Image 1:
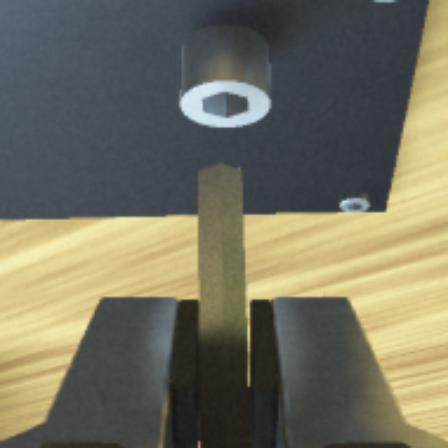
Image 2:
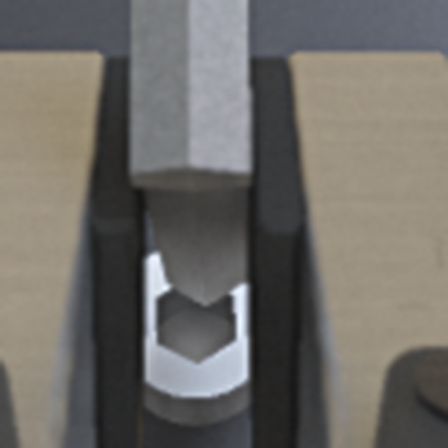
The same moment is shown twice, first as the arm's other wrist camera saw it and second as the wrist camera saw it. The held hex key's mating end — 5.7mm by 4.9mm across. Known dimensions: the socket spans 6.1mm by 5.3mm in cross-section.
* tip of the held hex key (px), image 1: (219, 175)
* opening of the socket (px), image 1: (225, 105)
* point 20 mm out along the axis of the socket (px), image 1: (225, 264)
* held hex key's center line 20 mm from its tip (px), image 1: (223, 332)
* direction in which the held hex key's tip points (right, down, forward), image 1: [-0.02, -0.85, 0.52]
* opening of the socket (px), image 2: (195, 319)
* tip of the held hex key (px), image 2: (205, 261)
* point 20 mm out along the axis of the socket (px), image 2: (195, 221)
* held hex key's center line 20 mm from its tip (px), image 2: (199, 204)
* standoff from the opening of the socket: 0.86 cm
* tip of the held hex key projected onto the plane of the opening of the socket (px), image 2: (205, 300)
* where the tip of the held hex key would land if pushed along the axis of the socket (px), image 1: (220, 110)
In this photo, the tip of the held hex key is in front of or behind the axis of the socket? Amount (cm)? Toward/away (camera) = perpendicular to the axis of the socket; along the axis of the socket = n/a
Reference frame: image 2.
0.12 cm behind
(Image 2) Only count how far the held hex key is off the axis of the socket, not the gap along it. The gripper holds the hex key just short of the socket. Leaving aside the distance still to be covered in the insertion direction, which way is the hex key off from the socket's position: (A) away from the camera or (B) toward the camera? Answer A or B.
A
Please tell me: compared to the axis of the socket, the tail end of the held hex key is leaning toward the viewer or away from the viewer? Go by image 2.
toward
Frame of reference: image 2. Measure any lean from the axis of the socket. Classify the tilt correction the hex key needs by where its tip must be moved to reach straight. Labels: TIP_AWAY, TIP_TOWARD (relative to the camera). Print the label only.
TIP_TOWARD
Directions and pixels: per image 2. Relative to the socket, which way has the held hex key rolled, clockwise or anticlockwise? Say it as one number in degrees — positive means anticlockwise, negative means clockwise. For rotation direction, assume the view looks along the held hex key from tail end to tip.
-3
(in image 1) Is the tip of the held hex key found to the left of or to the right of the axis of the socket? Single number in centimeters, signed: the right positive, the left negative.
-0.06
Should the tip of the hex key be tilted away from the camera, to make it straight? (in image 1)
No
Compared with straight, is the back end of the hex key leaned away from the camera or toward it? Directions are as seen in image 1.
Toward the camera
